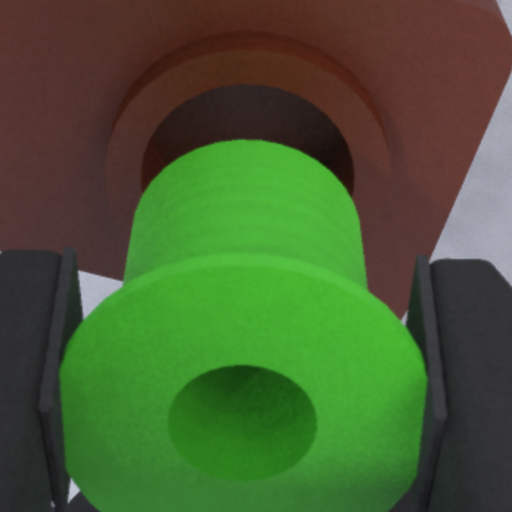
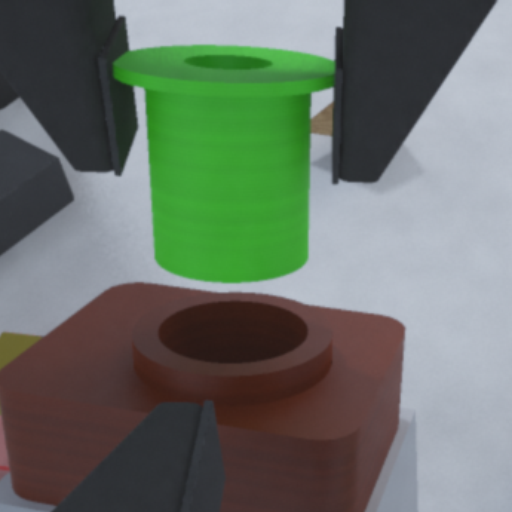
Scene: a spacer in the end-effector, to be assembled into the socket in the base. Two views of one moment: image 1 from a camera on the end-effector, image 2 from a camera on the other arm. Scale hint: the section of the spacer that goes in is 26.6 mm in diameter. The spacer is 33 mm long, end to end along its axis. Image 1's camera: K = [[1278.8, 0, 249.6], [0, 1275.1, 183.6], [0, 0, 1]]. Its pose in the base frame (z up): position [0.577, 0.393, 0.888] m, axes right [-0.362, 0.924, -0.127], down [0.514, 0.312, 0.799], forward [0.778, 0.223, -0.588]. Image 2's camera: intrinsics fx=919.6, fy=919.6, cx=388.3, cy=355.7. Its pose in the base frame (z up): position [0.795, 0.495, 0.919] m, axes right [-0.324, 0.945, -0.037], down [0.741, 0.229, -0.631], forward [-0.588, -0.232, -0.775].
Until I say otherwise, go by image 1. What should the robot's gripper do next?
It's lined up and straight, so guide it straight in.
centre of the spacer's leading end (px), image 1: (246, 241)
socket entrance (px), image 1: (247, 181)
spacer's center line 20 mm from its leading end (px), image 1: (244, 344)
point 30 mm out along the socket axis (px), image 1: (244, 320)
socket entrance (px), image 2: (234, 329)
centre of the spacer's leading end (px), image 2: (232, 254)
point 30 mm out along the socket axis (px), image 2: (230, 167)
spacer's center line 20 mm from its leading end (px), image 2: (230, 140)
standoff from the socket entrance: 14 mm
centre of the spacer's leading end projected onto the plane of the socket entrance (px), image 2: (234, 329)
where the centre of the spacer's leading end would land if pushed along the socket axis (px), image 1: (247, 180)
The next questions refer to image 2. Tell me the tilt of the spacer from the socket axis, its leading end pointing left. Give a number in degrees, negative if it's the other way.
0.0
